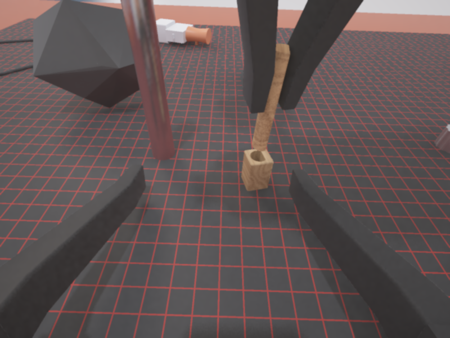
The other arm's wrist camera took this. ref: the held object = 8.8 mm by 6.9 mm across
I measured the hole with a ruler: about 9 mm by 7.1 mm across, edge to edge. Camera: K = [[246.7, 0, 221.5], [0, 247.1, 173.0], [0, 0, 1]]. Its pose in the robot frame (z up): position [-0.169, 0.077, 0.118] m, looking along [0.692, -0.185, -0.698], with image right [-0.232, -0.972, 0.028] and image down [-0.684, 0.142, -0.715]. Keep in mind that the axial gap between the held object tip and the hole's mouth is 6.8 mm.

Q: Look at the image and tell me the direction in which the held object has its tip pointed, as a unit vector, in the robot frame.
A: [0.07, 0.01, -1.00]
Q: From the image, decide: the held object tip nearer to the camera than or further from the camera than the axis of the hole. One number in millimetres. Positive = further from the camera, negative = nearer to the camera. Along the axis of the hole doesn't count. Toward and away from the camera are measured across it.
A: -0.1
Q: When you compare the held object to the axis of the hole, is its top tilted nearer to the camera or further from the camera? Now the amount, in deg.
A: nearer, 3.3 degrees
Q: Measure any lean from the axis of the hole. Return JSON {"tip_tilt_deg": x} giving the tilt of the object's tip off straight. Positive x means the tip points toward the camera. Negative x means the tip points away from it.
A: {"tip_tilt_deg": -3.3}
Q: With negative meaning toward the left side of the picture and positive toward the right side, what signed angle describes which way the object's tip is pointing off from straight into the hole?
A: -2.4°
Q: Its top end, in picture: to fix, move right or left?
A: left
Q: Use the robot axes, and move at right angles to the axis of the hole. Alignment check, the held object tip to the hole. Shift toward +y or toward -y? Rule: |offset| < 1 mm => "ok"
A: ok
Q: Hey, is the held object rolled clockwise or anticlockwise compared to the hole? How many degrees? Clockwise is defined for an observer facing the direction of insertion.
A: clockwise, 21.0 degrees
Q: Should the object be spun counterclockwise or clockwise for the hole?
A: Counterclockwise
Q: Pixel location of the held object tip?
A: [260, 145]
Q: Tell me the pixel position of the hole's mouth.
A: [258, 155]
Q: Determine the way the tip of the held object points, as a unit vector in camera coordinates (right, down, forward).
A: [-0.06, 0.67, 0.74]
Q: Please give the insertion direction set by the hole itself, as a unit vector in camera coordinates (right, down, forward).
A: [-0.03, 0.72, 0.70]
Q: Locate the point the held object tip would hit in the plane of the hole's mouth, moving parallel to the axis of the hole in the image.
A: [258, 156]
